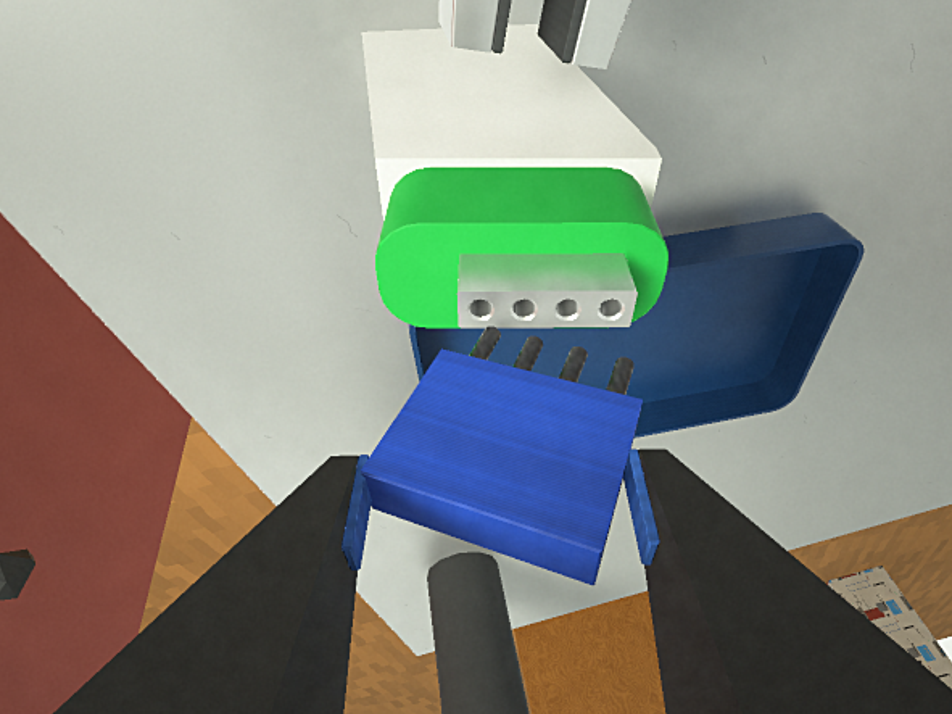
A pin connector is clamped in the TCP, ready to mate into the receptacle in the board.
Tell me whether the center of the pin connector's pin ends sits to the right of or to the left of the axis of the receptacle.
right
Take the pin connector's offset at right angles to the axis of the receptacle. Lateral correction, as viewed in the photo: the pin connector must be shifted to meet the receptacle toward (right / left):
Left
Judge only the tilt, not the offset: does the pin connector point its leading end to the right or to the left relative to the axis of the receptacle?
right
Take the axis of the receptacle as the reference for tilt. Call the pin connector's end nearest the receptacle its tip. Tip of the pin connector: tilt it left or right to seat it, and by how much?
Left by 21.6°
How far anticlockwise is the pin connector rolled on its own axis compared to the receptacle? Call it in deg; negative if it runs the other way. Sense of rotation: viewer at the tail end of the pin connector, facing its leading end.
1.6
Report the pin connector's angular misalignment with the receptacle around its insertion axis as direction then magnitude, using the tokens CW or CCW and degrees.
CCW 1.6
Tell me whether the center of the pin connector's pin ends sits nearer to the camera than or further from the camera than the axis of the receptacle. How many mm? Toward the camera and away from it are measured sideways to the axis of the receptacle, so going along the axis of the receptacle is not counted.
2 mm further
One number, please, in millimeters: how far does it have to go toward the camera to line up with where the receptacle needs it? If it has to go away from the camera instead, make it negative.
+2 mm
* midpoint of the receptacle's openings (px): [545, 309]
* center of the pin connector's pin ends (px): [556, 347]
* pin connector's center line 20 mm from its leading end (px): [519, 430]
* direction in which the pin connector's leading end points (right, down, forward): [0.36, -0.65, 0.67]
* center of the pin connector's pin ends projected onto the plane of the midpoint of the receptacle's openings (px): [552, 317]
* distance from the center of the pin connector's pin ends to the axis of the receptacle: 2 mm
